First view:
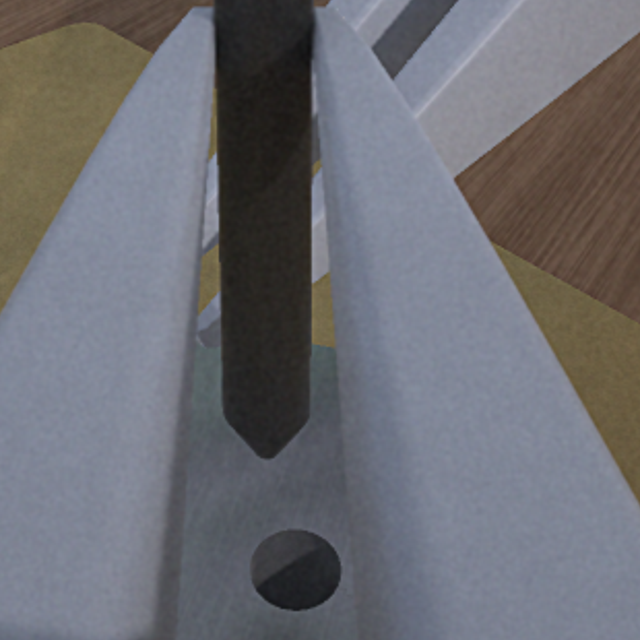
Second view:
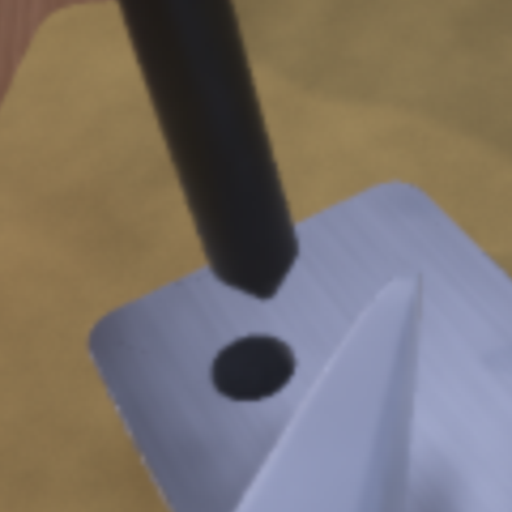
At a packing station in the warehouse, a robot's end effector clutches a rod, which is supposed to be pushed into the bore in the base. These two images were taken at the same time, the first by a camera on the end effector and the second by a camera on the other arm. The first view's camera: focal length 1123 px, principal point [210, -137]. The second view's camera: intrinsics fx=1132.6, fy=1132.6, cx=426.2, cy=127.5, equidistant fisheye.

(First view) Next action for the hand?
Tilt the rod's top 2° to the left, pivoting on its leading end. Shift the rod 3 mm to the right and 5 mm nearer to the camera. Then push it straight in.
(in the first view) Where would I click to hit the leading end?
[266, 449]
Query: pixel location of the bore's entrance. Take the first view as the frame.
[295, 568]
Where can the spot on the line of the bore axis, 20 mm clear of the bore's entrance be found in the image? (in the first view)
[289, 463]
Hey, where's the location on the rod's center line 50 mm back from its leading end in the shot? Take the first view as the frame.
[264, 159]
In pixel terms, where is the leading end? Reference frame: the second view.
[265, 290]
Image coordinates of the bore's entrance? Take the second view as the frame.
[252, 367]
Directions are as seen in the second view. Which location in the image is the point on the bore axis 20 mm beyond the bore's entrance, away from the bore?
[226, 282]
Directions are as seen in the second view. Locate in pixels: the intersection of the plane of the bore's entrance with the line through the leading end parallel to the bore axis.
[287, 367]
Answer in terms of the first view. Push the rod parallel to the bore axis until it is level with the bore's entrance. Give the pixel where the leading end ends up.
[272, 543]
